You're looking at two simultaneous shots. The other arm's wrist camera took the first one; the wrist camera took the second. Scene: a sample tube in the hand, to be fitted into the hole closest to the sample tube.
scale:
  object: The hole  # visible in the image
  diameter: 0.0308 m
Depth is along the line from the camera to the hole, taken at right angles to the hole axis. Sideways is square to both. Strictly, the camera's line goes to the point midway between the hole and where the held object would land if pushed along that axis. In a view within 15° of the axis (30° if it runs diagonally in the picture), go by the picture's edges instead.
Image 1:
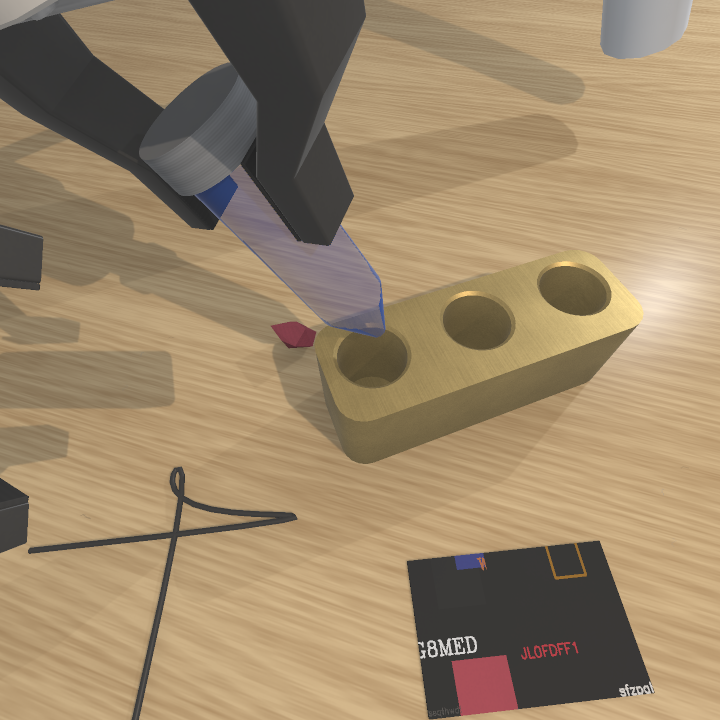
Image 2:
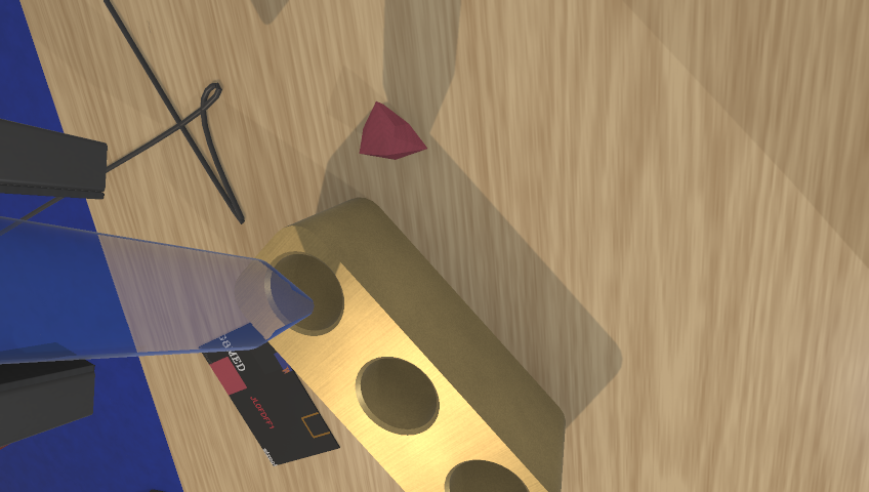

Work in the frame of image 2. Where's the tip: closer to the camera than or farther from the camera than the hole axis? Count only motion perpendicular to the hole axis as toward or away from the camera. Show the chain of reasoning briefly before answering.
Image 2: tip at [306, 306], hole at [303, 294]
Image 1: tip at [378, 330], hole at [372, 353]
Let g be the gap along the axis, d the offset away from image 2's camera, and s the offset downward in image 2
s ≈ 4.0 mm
In image 2 it looks 1.5 mm out along the axis: 0.66 g + 0.75 d - 0.01 s = 1.5
In image 1 it looks 9.9 mm out along the axis: 0.54 g - 0.81 d + 0.21 s = 9.9
Solving: g = 8.6 mm, d = -5.5 mm
=> Closer
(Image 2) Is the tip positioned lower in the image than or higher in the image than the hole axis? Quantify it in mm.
Lower, 4.0 mm
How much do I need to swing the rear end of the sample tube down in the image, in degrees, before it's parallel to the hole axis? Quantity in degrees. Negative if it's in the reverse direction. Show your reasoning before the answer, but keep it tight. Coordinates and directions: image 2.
Tip at [306, 306]
50 mm back along its center line: [166, 298]
If it were straight, that would be at [192, 390]
The difference has a component of 91.0 px up in the image
At about 4.07 px/mm, that's 91.0 / 4.07 = 22.4 mm
Its rear end leans asin(22.4 / 50) = 27° that way, so its tip points down in the image
=> 27
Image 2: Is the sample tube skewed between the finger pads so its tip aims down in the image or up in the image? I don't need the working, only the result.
Down
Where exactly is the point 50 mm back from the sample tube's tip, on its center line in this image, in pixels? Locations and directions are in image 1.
[311, 253]
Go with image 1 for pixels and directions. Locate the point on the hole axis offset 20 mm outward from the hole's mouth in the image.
[372, 326]
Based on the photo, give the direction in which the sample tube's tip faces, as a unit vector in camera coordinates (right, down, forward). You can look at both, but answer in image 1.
[0.48, 0.47, 0.74]
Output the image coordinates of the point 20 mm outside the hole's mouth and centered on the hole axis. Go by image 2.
[268, 318]
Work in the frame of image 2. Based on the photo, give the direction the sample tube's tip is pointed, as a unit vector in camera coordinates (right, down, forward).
[0.44, 0.16, 0.88]
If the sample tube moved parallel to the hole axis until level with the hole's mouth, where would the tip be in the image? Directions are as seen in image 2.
[319, 296]
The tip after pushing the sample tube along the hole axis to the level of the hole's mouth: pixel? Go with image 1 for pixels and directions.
[377, 342]
